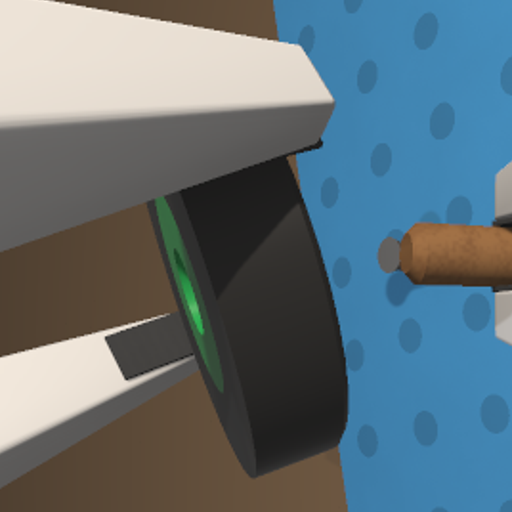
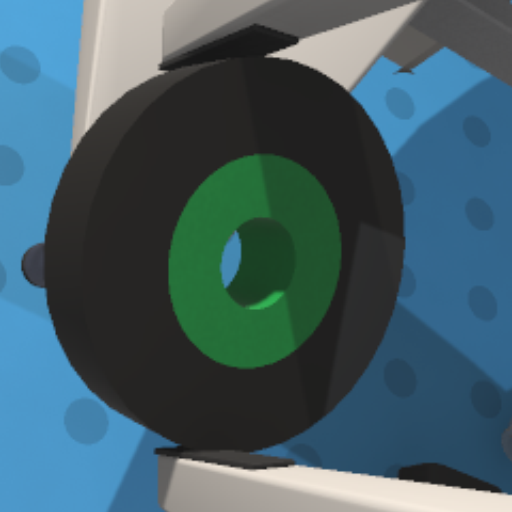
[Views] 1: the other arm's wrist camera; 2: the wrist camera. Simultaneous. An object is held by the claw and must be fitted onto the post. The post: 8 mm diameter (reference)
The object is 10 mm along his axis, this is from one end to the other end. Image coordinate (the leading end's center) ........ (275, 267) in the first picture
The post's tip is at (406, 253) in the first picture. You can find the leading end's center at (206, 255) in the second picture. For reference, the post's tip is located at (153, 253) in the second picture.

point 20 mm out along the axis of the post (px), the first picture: (246, 246)
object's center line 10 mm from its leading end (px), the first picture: (192, 291)
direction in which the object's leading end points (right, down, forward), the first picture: [0.89, -0.30, 0.35]
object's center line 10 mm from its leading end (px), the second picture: (256, 263)
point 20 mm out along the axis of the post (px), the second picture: (196, 249)
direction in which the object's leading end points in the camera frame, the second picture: [-0.45, -0.18, 0.88]
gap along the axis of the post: 16.6 mm
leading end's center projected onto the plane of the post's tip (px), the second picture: (169, 258)
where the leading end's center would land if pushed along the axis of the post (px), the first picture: (407, 271)

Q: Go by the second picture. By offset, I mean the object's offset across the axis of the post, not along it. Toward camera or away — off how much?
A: 2.3 mm away from the camera.

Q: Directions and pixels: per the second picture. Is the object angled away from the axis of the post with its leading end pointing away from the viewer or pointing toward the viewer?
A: toward

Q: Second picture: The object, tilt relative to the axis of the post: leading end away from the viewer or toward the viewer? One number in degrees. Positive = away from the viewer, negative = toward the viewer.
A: -16

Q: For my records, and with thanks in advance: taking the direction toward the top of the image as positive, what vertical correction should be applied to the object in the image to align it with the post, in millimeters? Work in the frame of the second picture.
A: +0.8 mm

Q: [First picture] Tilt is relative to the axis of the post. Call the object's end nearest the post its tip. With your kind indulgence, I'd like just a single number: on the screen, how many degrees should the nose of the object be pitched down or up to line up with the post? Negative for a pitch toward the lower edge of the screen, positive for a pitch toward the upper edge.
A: -17°

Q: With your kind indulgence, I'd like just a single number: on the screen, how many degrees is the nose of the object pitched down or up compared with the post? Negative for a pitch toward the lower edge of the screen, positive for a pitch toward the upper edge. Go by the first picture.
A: +17°

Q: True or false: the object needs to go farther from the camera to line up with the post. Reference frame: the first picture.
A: True

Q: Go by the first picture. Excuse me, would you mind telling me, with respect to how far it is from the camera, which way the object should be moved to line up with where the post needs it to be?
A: Farther from the camera
